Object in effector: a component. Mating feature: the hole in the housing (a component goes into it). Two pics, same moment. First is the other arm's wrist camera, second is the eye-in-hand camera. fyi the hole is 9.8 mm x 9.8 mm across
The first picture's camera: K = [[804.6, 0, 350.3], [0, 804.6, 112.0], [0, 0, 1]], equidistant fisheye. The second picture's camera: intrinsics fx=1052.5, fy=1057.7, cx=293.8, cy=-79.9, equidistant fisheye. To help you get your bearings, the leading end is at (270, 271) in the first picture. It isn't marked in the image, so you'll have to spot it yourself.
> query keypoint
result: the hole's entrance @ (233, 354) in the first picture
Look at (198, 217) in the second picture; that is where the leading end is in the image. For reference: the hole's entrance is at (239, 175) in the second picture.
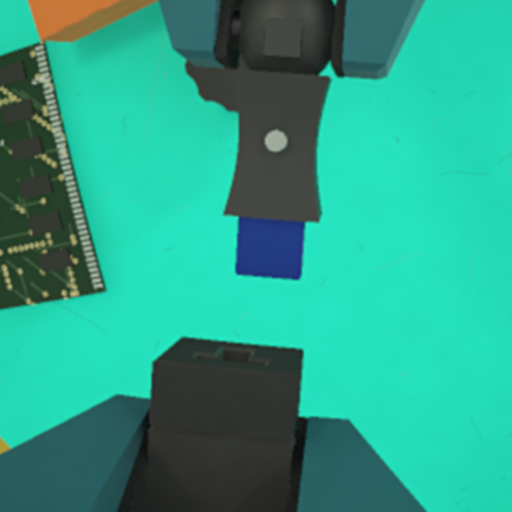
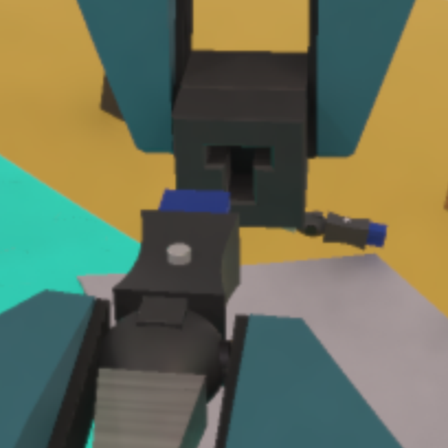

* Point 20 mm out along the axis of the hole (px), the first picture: (243, 218)
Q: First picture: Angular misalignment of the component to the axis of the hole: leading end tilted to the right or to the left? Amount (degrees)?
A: Right, 1°
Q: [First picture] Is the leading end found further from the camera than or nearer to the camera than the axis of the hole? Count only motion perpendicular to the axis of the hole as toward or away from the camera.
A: Nearer
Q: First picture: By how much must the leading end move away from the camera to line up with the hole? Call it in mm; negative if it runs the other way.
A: 1.2
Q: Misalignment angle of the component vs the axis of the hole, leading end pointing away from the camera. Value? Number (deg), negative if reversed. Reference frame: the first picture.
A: 6
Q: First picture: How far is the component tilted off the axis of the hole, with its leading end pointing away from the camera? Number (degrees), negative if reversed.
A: 6
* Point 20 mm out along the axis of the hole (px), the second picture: (225, 253)
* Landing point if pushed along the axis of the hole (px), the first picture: (264, 358)
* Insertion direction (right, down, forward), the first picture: [-0.08, 0.99, -0.11]
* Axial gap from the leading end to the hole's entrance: 12.7 mm
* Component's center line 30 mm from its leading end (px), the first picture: (285, 61)
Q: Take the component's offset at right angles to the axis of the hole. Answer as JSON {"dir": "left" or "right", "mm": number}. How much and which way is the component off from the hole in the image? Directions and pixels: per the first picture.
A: {"dir": "right", "mm": 4.5}
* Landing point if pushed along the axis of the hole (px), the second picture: (208, 170)
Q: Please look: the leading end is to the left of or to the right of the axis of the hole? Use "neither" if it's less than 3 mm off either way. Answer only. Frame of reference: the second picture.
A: Left
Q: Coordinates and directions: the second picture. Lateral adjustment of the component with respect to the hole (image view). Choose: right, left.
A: Right
